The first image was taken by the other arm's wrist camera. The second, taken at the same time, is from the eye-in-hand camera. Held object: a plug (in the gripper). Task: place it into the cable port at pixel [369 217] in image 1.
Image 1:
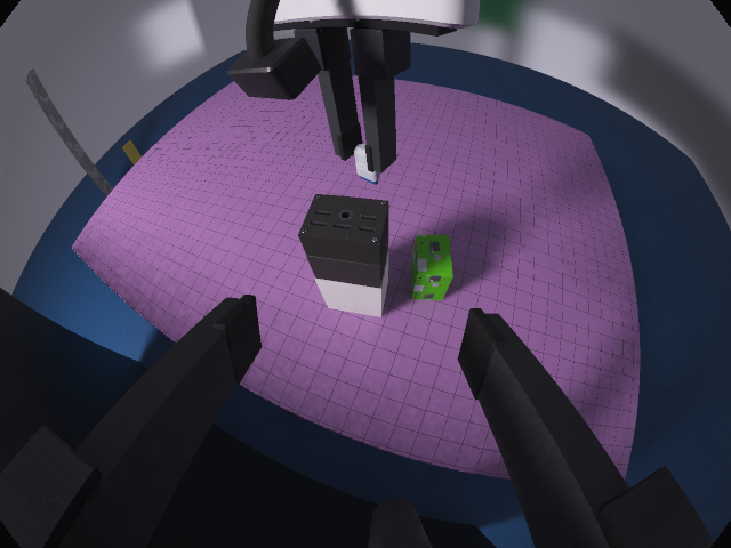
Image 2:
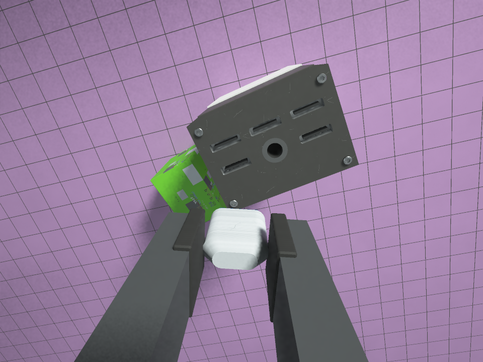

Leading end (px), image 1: (369, 180)
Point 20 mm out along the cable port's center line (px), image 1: (368, 204)
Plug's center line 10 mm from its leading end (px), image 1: (368, 172)
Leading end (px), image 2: (238, 213)
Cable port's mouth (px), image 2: (235, 166)
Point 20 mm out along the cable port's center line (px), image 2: (233, 178)
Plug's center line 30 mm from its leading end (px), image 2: (235, 247)
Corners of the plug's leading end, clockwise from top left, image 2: (219, 207), (258, 209), (257, 218), (218, 216)
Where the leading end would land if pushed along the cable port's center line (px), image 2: (241, 180)
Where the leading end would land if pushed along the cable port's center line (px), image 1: (371, 210)
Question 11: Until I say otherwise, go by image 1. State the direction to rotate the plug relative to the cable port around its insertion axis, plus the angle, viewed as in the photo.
counterclockwise, 27°
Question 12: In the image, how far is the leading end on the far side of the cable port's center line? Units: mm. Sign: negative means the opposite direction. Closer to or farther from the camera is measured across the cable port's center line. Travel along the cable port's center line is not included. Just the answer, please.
9
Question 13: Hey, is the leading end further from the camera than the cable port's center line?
Yes
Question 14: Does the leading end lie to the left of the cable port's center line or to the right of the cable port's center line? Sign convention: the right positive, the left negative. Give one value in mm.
2
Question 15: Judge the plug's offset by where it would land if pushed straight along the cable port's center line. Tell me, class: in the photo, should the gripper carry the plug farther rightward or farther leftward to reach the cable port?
It should carry it farther leftward.
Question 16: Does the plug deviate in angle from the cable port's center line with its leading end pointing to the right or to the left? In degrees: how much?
Right, 2°
